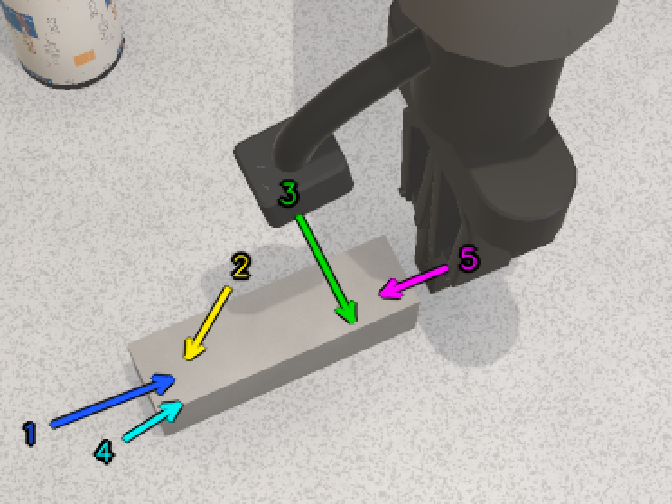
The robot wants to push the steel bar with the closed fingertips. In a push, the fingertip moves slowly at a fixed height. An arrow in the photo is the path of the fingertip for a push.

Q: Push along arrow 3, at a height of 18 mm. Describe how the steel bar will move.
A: It slides, and turns clockwise by about 30° (seen from above).
